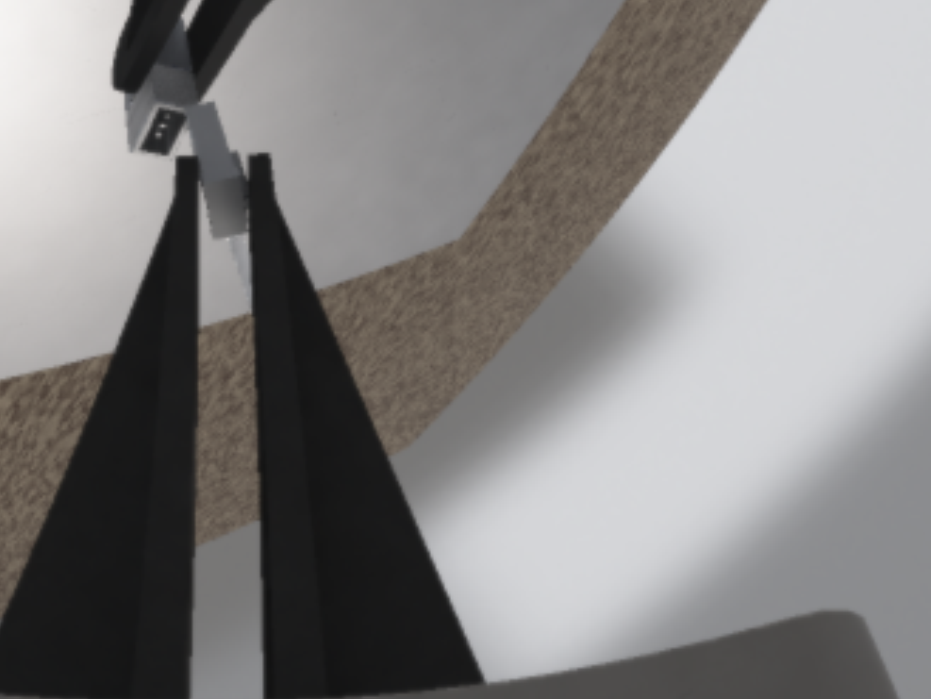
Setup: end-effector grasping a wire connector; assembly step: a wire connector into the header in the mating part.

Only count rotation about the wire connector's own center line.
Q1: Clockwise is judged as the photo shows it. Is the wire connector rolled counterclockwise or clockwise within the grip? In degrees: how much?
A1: 6.6° counterclockwise
